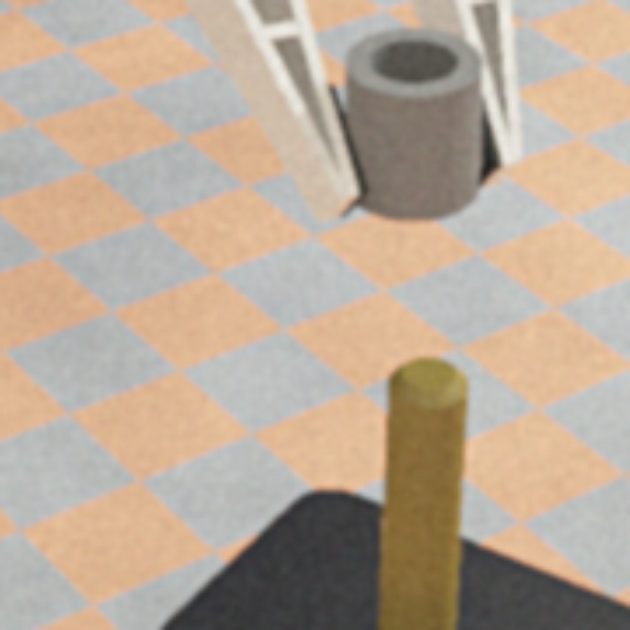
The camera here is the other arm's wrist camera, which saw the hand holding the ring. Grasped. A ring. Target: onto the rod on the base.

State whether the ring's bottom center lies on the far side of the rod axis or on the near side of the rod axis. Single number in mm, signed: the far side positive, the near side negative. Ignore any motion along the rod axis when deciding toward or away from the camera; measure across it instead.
+14.5

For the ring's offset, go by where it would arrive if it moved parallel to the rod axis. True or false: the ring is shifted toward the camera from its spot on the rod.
False

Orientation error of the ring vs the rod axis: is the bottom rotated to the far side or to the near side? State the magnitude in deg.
1° to the far side

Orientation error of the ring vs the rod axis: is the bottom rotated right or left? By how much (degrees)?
1° right
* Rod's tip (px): (429, 372)
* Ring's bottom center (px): (412, 187)
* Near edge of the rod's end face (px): (428, 388)
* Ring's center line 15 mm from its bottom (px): (413, 95)
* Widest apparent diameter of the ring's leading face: 134 px
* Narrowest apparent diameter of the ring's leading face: 71 px
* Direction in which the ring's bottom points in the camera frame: [-0.01, 0.80, 0.60]
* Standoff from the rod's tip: 21.8 mm
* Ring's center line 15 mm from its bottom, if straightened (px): (415, 94)
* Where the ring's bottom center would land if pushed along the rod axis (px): (407, 314)
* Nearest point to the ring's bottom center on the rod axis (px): (435, 243)
